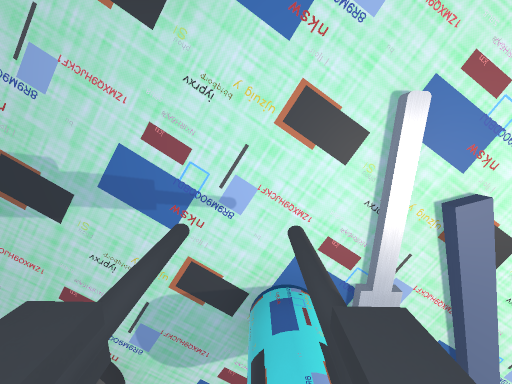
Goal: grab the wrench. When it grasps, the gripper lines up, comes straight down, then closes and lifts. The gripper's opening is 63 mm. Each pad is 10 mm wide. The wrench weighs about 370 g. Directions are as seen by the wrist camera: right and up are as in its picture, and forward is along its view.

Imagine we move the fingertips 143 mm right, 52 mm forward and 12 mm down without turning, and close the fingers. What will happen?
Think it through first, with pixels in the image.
Open fingertips: (367, 232) and (436, 233)
Their height above the table: 5 mm
Way in: clear.
The fingers overlap it by 5 mm from their tips.
Width at the pads: 17 mm
Once gripped, the pads press on it head-on.
Weight: about 370 g
Center of mass: (388, 233), 0 mm horizontally from the middle of where it's gripped
The pads can hold that.
Answer: It's held firmly, and lifts cleanly.

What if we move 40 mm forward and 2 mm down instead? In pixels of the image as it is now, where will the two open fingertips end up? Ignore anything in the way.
(205, 223) and (279, 225)

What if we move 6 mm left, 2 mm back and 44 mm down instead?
(179, 299) and (277, 300)
